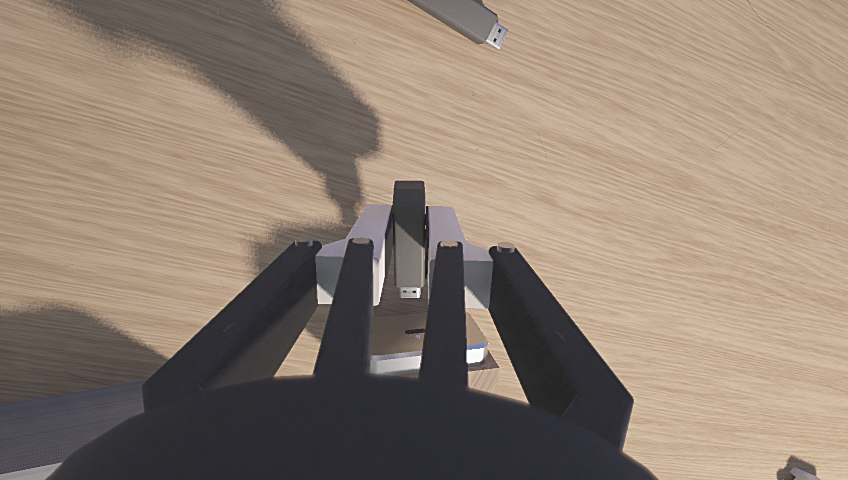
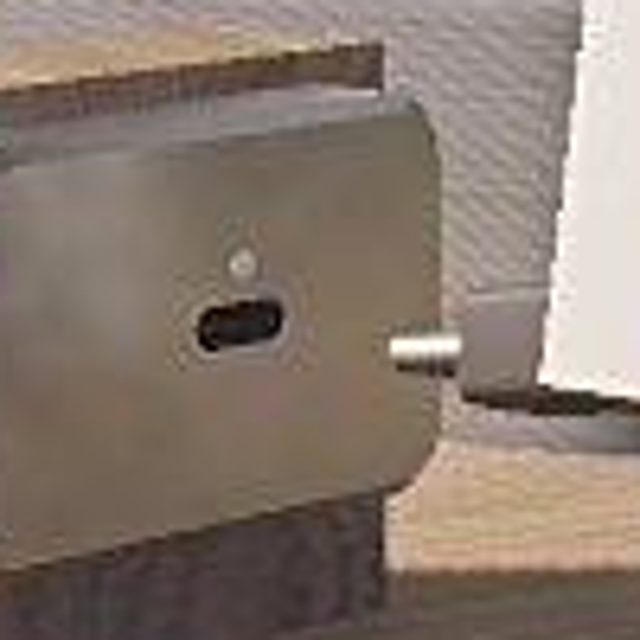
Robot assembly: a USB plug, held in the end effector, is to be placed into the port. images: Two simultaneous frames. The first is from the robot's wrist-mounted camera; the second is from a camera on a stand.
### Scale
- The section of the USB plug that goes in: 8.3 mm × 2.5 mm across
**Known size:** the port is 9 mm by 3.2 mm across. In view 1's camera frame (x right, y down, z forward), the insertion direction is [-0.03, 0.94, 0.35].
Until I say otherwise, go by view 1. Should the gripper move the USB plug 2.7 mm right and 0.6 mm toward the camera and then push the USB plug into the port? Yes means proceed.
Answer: No. Swing the USB plug's tail end 9.7° away from the camera, pivoting on its tip. Turn it 13.9° counterclockwise, as seen from its tail end. Then make that move, and slide it straight in.
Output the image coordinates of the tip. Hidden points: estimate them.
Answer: (409, 296)
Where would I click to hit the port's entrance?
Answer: (415, 331)
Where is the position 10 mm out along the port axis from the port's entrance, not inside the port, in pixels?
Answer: (416, 309)
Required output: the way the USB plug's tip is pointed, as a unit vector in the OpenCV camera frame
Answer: [-0.01, 0.87, 0.50]
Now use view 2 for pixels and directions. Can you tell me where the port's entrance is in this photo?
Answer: (240, 324)
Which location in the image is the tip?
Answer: (425, 359)
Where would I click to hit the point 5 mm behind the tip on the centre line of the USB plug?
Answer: (482, 355)
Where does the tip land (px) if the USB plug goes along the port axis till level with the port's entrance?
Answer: (265, 336)
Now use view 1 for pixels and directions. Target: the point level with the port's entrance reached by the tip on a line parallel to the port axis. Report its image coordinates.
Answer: (408, 330)
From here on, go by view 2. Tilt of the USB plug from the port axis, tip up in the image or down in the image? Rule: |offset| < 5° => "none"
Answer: Down
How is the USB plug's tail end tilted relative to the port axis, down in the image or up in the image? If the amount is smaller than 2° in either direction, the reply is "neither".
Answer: Up
